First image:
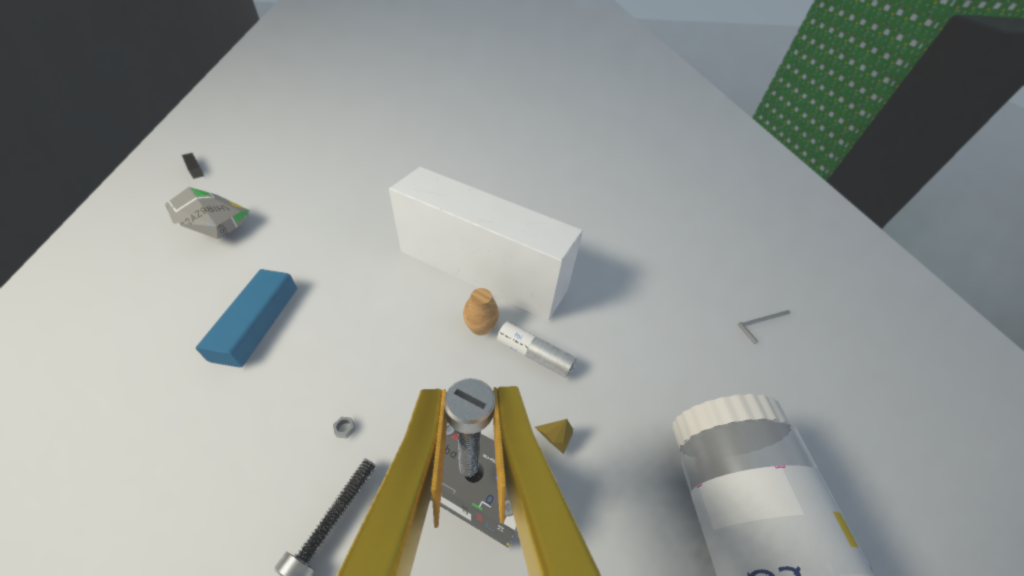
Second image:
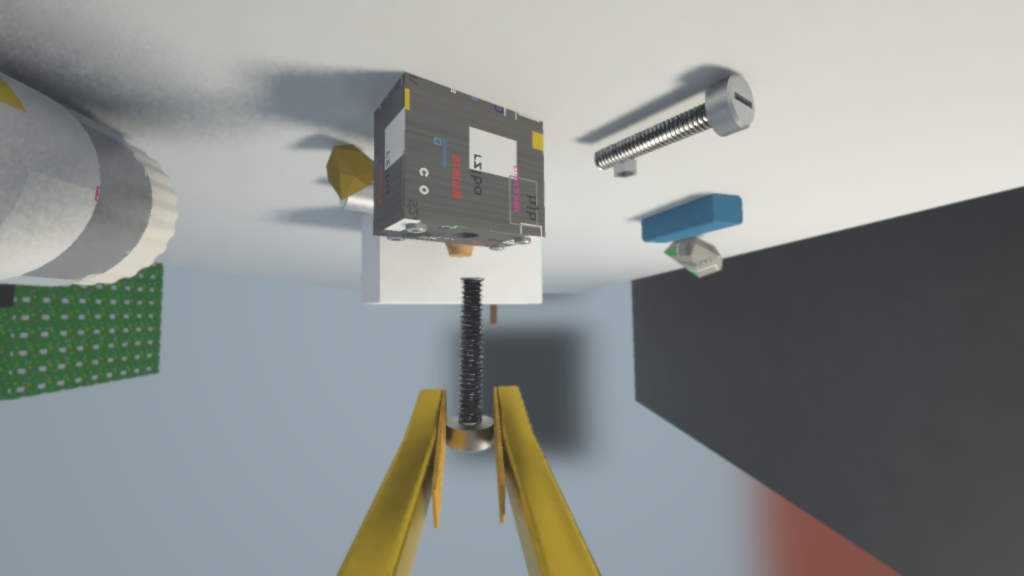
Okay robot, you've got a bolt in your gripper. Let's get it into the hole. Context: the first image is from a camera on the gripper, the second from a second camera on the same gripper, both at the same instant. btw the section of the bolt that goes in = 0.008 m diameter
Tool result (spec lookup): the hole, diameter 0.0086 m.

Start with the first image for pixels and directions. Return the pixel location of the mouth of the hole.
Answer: (473, 471)
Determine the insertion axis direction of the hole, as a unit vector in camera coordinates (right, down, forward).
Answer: [-0.07, 0.67, 0.74]
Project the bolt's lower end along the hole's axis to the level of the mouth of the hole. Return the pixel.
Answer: (469, 477)
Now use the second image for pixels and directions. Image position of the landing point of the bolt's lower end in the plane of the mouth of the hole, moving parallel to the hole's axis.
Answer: (471, 234)
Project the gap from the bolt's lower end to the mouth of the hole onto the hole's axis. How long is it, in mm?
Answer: 14.0 mm
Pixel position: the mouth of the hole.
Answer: (465, 235)
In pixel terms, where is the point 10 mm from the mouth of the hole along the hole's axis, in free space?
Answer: (465, 266)
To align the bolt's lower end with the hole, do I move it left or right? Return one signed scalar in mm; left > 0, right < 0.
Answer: +2.0
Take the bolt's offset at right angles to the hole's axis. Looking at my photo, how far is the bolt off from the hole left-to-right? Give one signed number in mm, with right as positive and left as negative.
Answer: +2.0 mm
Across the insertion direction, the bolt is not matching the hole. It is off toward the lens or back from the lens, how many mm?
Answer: Toward the lens, 2.2 mm.
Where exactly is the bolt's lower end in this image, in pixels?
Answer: (472, 277)
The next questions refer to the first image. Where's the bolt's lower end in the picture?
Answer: (468, 466)
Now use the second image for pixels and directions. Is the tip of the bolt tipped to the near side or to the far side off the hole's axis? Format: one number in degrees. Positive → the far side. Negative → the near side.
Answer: -3
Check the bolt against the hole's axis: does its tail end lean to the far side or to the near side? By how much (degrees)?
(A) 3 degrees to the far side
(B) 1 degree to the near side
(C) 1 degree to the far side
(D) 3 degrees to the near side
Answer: A
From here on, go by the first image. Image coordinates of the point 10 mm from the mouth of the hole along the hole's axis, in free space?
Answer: (473, 464)
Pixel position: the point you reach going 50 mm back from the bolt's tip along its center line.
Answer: (469, 402)
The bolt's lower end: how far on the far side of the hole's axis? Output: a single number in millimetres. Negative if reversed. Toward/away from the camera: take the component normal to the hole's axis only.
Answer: -2.1
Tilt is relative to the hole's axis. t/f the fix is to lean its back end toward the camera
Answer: true
